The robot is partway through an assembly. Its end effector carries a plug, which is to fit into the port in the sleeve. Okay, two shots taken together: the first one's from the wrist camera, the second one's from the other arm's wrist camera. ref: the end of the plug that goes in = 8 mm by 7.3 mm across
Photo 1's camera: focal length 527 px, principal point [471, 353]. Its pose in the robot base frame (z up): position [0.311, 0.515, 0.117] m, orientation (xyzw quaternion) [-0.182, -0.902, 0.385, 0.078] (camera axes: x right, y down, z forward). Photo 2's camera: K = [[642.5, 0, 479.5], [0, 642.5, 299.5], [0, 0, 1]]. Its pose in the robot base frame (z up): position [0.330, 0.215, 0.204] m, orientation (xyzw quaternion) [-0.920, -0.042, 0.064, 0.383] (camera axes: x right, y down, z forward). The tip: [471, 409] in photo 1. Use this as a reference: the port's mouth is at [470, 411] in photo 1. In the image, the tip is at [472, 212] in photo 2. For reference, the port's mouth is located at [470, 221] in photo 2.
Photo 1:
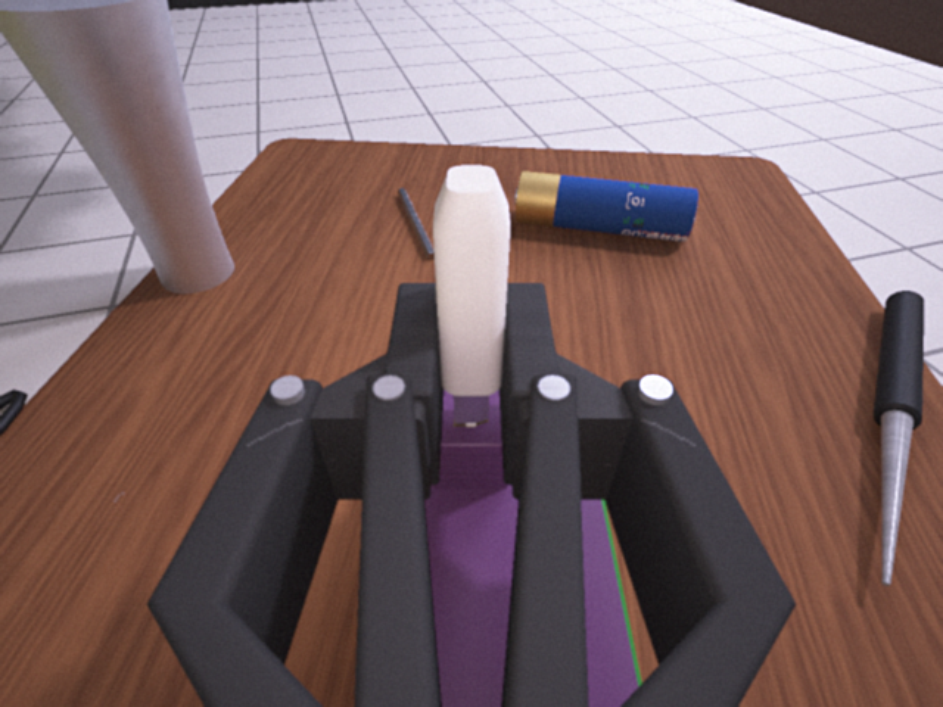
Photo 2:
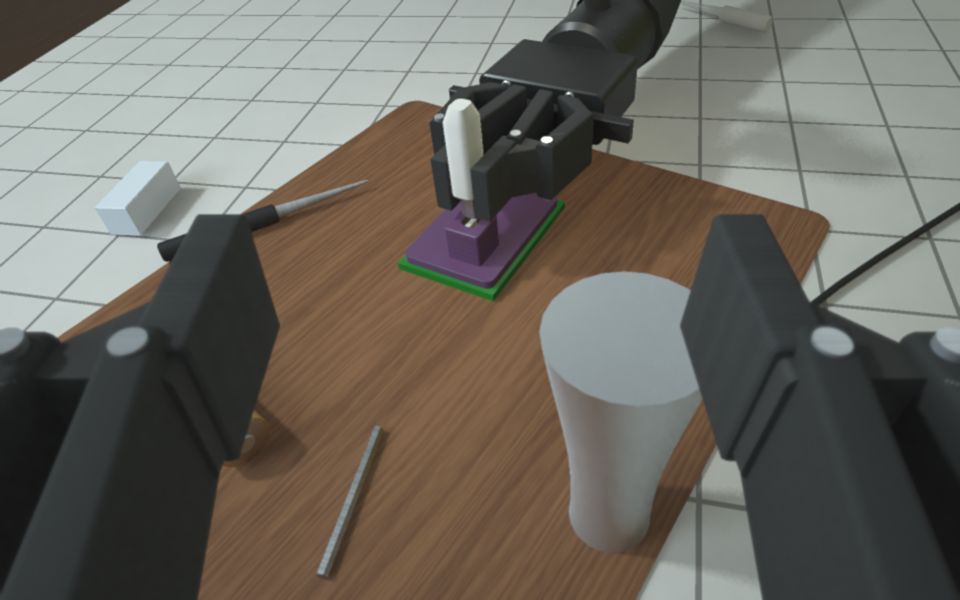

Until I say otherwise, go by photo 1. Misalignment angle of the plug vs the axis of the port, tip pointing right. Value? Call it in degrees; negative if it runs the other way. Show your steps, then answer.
Tip at [471, 409]
50 mm back along its center line: [471, 197]
If it were straight, that would be at [471, 197]
The difference has a component of 0.0 px right
At about 6.56 px/mm, that's 0.0 / 6.56 = 0.0 mm
Its rear end leans asin(0.0 / 50) = 0° that way
=> 0

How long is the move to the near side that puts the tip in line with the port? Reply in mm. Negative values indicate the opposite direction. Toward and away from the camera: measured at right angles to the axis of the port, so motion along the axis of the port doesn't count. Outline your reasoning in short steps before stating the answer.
Photo 1: tip at [471, 409], port at [470, 411]
Photo 2: tip at [472, 212], port at [470, 221]
Let g be the gap along the axis, d the offset away from photo 1's camera, and s the offset to the right in photo 1
s ≈ 0.1 mm
In photo 1 it looks 0.4 mm out along the axis: 0.64 g + 0.77 d = 0.4
In photo 2 it looks 3.6 mm out along the axis: 0.8 g - 0.5 d + 0.35 s = 3.6
Solving: g = 3.1 mm, d = -2.1 mm
=> -2.1

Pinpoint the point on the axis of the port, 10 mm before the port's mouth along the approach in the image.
[470, 381]

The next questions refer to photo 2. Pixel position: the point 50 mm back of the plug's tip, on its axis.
[460, 111]

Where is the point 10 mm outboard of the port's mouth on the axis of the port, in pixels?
[468, 203]

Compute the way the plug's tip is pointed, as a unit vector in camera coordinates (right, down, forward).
[0.08, 0.71, 0.70]

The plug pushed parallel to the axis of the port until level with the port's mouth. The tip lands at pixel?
[472, 218]

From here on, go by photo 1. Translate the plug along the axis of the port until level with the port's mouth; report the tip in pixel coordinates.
[471, 418]
